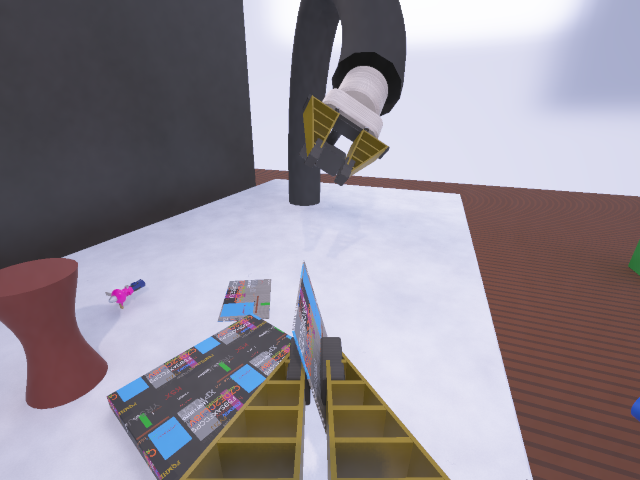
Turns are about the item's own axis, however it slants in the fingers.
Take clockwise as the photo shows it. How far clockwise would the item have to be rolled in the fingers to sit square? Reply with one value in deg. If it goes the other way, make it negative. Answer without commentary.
16
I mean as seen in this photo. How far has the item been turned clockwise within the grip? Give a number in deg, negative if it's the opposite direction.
-16
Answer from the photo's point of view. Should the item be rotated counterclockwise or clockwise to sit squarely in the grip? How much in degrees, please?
16 degrees clockwise
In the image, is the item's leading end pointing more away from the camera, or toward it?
Away
